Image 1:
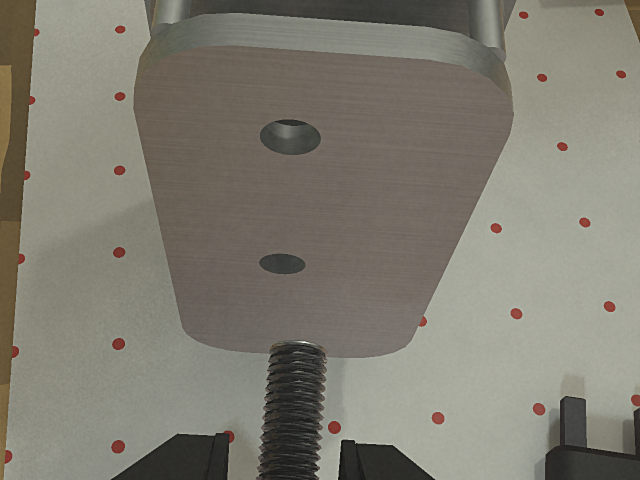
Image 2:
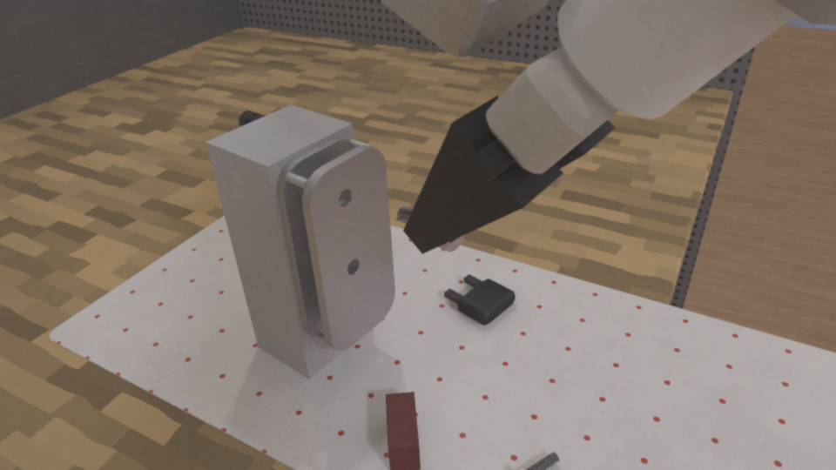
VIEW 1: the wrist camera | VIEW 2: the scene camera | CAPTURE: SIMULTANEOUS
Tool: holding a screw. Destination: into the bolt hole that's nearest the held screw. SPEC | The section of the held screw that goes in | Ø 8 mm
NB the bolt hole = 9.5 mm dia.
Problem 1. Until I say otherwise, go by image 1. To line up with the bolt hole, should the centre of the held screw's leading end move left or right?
left

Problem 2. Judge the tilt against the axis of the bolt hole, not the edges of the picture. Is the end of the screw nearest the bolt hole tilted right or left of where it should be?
right

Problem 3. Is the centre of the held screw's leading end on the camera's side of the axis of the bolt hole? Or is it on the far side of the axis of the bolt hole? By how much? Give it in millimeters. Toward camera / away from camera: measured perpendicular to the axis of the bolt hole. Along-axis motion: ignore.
camera's side, 1.8 mm
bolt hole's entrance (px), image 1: (290, 137)
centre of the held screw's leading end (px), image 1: (298, 349)
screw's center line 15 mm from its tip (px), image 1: (288, 463)
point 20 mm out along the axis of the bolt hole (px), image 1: (283, 252)
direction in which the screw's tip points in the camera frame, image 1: [0.07, -0.89, 0.45]
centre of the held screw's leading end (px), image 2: (401, 213)
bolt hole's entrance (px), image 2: (345, 198)
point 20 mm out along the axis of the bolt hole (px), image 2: (374, 209)
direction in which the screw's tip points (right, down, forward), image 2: [-0.77, -0.35, 0.54]
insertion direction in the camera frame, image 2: [-0.79, -0.32, 0.52]
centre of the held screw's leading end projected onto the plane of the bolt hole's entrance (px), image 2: (348, 192)
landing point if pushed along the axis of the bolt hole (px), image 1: (309, 132)

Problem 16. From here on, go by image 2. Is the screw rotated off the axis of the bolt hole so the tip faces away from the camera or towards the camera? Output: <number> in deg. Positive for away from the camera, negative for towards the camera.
0.9
